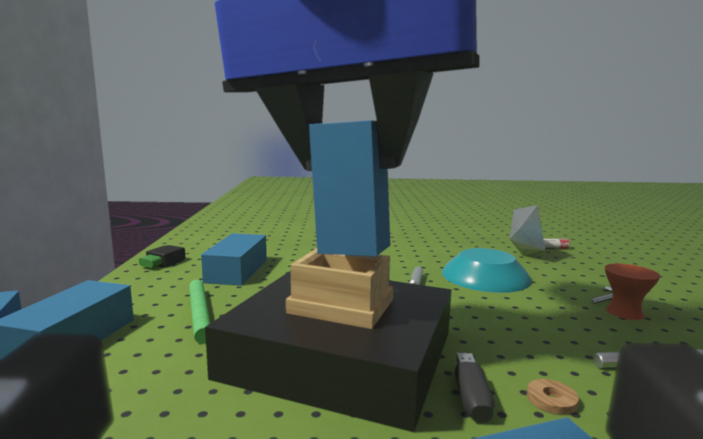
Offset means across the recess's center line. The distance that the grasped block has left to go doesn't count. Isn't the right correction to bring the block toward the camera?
No
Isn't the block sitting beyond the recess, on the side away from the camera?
No
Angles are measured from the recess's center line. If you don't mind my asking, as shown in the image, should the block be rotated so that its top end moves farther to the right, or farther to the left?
Its top end should move 4° farther to the right.
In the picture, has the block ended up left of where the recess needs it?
No
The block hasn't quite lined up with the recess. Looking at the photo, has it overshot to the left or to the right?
It has overshot to the right.
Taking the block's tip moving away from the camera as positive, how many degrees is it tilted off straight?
-4°
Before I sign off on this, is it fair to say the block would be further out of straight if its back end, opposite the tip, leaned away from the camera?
Yes
